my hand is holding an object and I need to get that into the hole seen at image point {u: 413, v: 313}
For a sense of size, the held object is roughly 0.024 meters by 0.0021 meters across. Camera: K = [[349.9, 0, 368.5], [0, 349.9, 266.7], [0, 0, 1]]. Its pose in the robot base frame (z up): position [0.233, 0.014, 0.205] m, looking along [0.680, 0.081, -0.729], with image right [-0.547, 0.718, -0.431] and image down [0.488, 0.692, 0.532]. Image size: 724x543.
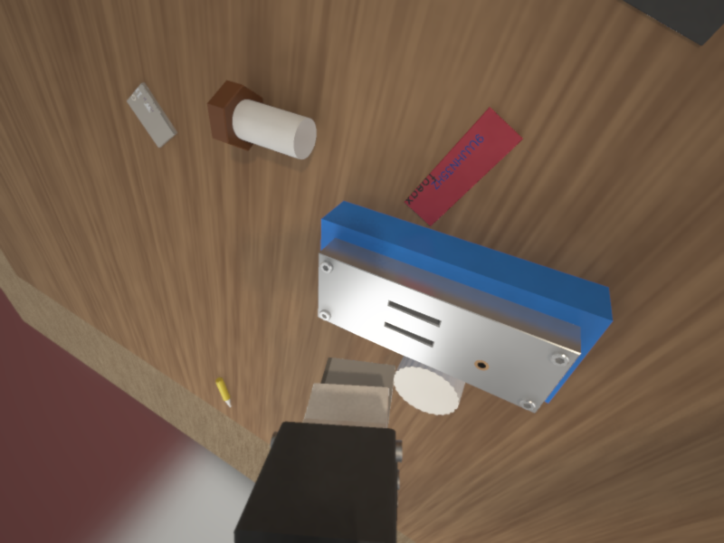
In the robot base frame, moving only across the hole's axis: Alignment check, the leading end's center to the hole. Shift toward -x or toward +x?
+x

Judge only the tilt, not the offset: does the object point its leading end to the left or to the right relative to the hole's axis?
Left

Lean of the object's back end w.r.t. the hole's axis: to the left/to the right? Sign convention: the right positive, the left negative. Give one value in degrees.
+16.8

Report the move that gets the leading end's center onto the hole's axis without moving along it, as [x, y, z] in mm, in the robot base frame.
[8.2, 11.5, 0.0]

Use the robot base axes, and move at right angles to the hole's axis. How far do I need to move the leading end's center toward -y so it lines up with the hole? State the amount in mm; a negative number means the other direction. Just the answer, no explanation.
-11.5

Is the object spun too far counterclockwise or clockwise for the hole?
Counterclockwise

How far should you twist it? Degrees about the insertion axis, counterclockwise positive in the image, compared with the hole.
-6.7

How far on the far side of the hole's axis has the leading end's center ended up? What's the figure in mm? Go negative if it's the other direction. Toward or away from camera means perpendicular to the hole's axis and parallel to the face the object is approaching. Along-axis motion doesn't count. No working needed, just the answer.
-11.5

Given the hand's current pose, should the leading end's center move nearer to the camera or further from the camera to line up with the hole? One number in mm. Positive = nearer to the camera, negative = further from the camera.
-11.5

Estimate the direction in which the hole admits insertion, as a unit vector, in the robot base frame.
[0.00, 0.00, -1.00]

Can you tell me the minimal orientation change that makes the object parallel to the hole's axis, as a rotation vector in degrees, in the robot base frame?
[16, 5, 0]

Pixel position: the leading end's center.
[361, 362]

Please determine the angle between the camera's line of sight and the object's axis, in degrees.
57.7°

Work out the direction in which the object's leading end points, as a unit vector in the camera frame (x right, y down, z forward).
[0.17, -0.66, 0.74]

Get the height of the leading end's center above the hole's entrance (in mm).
45.4 mm

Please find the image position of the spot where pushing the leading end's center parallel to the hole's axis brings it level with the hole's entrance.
[406, 288]

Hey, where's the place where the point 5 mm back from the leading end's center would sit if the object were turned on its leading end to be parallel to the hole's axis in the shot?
[355, 373]
